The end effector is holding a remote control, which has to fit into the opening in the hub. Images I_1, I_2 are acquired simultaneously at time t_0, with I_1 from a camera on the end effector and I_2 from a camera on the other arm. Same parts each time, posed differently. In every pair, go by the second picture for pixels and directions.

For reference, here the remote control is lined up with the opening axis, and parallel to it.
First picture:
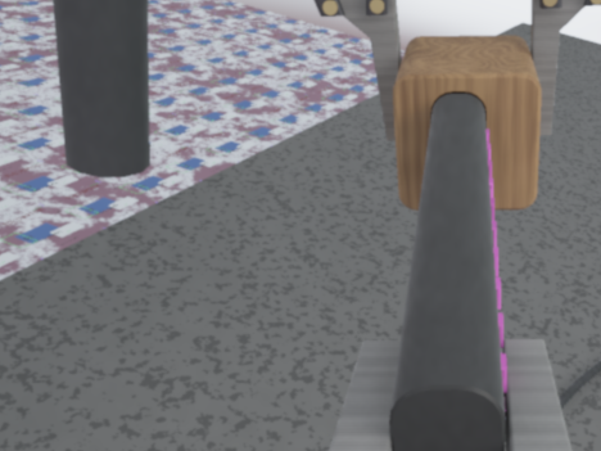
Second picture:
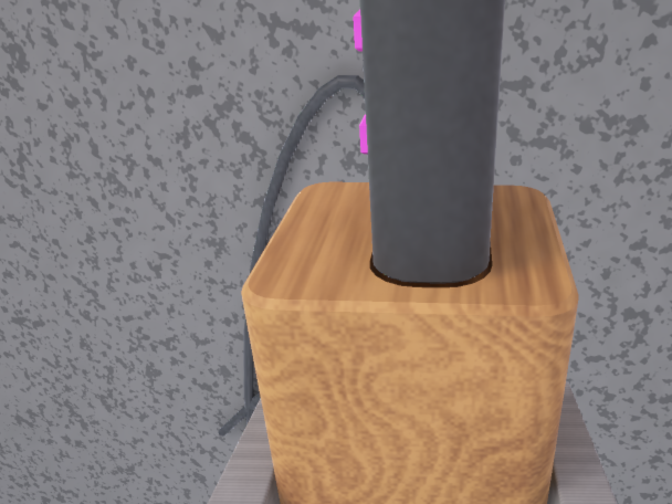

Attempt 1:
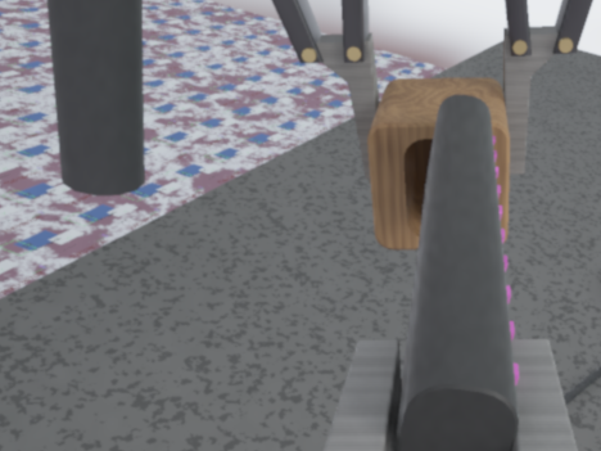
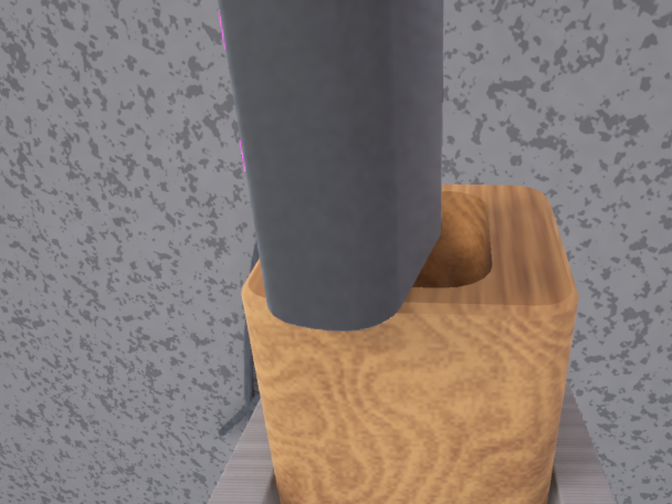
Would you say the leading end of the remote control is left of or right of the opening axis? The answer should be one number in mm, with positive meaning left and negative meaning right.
10.0

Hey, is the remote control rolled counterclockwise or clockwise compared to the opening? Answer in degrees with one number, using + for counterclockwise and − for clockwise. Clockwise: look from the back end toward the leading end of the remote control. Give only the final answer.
-11

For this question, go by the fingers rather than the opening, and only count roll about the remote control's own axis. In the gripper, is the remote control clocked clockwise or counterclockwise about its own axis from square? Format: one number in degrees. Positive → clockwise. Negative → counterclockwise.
11
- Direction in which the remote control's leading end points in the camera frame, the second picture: [0.00, 0.84, 0.55]
